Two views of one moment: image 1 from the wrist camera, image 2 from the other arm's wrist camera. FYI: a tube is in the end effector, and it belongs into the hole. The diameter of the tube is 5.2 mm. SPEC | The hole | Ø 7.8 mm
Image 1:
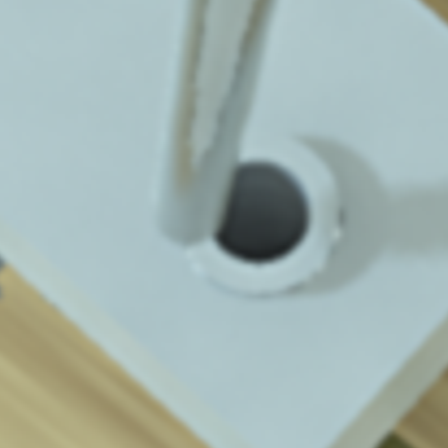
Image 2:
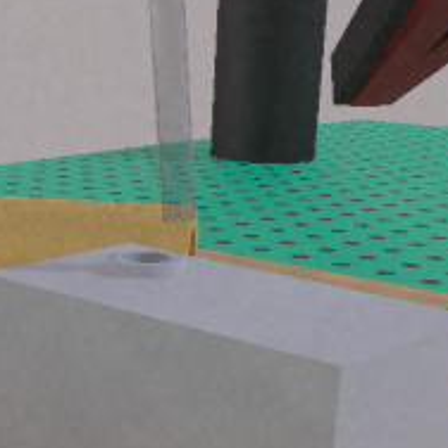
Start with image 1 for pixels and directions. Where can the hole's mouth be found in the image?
(258, 212)
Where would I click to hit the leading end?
(188, 208)
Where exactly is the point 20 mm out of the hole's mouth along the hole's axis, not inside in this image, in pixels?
(249, 147)
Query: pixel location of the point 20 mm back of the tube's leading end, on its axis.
(202, 135)
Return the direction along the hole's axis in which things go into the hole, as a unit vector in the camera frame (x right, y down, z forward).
[-0.02, 0.14, 0.99]
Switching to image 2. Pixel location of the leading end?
(179, 218)
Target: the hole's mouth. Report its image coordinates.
(146, 257)
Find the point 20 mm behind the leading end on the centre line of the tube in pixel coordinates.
(171, 84)
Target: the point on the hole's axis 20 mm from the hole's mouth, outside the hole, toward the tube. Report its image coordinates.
(151, 124)
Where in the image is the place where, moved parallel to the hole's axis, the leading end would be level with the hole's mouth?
(177, 256)
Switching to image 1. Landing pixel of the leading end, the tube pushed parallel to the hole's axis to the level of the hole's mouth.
(192, 226)
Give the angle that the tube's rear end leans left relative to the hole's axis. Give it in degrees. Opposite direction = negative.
-6
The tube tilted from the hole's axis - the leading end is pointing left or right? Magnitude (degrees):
6° left
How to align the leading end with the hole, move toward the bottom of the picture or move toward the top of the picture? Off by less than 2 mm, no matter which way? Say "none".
none
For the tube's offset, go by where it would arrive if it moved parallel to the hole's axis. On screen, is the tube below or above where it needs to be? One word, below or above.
below
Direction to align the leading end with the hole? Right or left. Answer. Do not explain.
right
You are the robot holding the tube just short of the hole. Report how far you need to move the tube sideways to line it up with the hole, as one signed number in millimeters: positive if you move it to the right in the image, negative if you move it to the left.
+4.8 mm
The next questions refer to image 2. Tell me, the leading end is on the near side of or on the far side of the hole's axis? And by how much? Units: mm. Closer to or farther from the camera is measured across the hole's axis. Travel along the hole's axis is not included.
1.2 mm to the far side
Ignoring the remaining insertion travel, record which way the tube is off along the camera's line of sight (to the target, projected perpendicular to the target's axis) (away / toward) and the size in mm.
Away, 1.2 mm
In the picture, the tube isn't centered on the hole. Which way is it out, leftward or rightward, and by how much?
Rightward, 4.8 mm
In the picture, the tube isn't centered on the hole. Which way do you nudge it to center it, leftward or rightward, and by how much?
Leftward, 4.8 mm
